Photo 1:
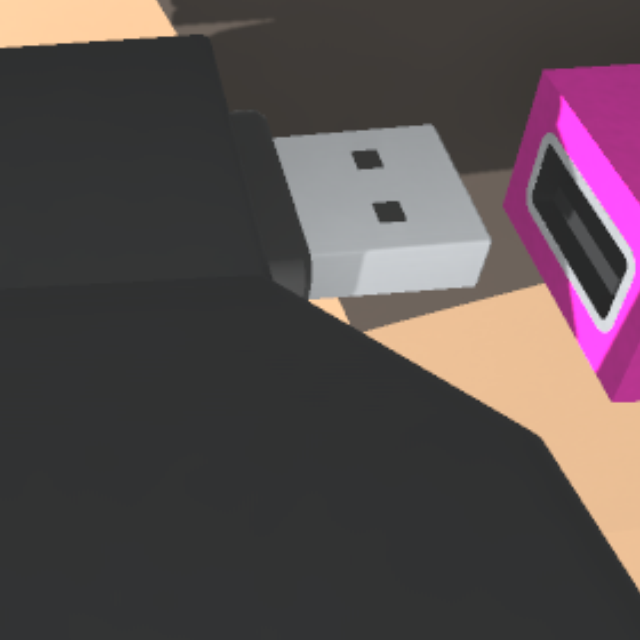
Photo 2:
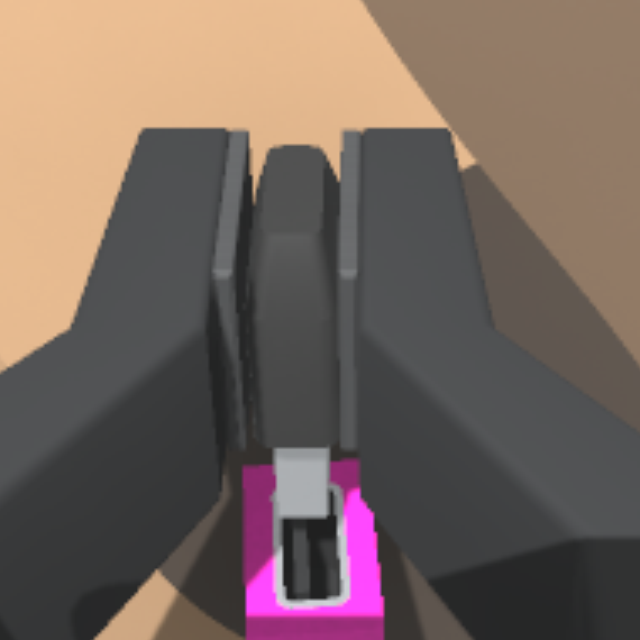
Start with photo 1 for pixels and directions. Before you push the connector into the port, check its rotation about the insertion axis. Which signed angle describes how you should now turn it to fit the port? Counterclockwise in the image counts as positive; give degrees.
+5°
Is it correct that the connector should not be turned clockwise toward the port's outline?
Yes
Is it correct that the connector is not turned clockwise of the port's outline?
No
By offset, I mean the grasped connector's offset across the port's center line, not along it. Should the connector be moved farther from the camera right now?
No
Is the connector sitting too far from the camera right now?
Yes
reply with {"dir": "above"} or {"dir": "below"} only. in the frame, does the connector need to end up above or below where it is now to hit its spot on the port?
{"dir": "below"}
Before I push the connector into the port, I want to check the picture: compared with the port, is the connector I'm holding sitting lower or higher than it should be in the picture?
higher
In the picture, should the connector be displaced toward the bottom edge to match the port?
Yes
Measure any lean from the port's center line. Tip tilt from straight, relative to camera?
2° away from the camera.
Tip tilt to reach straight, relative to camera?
2° toward the camera.
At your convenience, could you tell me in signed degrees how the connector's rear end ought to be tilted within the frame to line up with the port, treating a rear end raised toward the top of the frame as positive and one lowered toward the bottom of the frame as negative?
+2°
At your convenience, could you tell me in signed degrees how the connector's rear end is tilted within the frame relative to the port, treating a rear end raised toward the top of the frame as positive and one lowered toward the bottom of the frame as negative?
-2°
